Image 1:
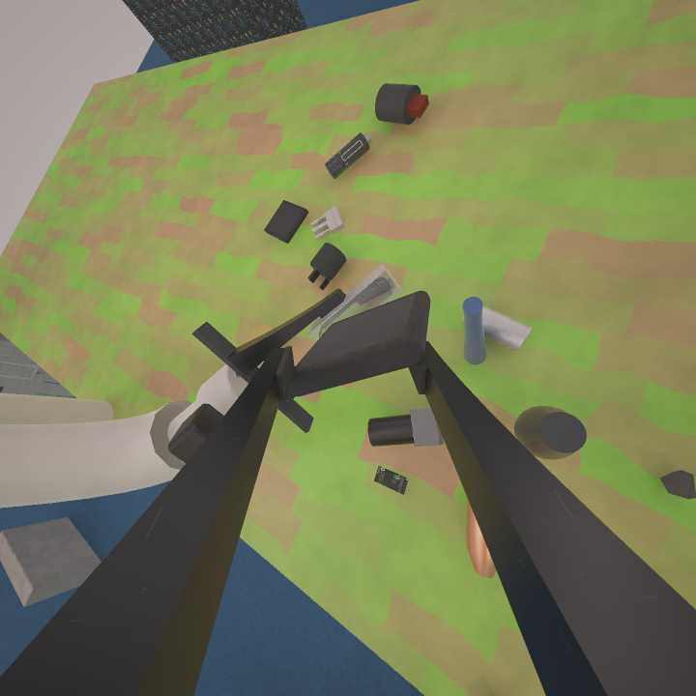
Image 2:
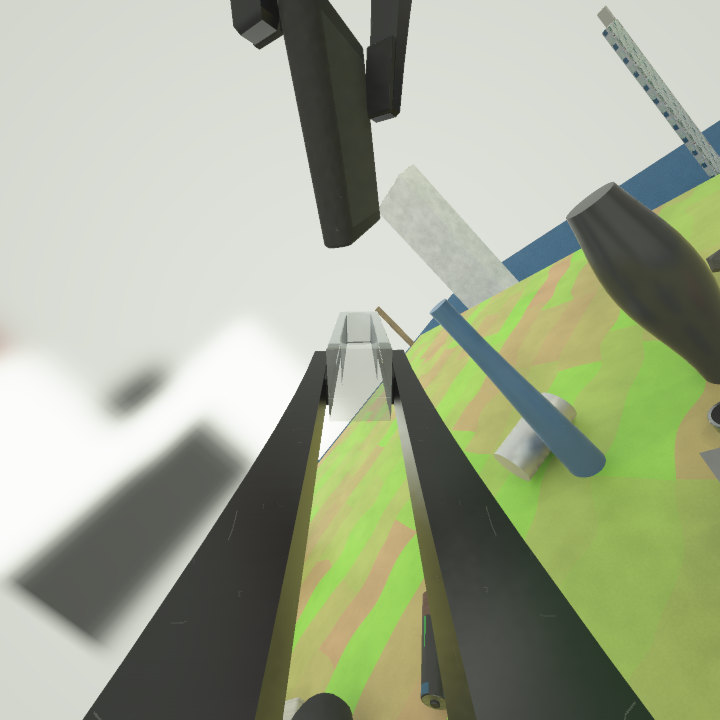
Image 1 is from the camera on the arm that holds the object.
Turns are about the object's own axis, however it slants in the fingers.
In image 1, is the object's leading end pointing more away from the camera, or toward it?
away
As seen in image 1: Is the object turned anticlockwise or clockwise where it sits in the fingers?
anticlockwise
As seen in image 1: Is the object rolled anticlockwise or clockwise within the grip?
anticlockwise
